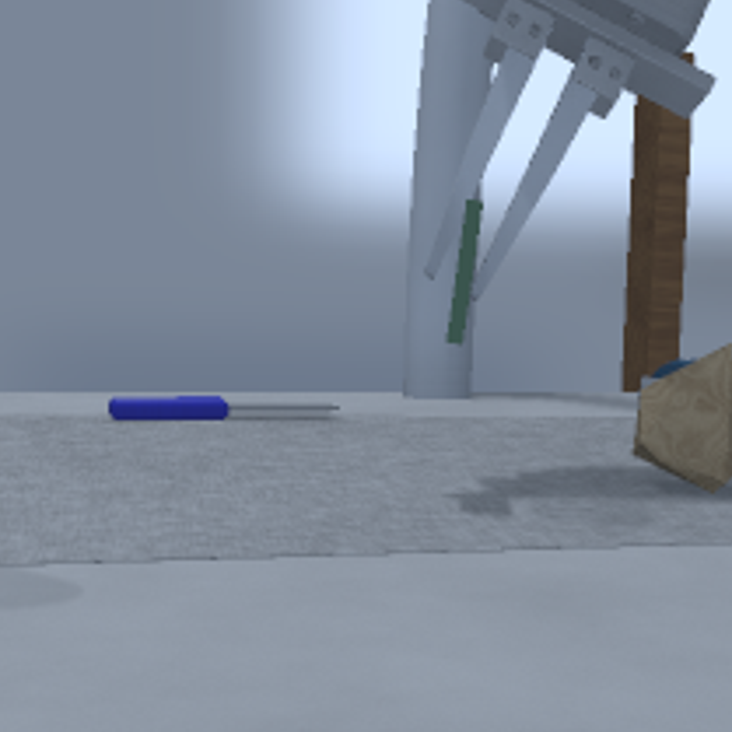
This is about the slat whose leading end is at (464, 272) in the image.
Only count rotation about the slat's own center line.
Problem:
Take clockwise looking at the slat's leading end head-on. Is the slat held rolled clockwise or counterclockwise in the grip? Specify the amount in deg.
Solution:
counterclockwise, 17°
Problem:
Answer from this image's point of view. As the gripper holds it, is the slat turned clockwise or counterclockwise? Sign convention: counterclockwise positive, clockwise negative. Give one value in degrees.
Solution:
17
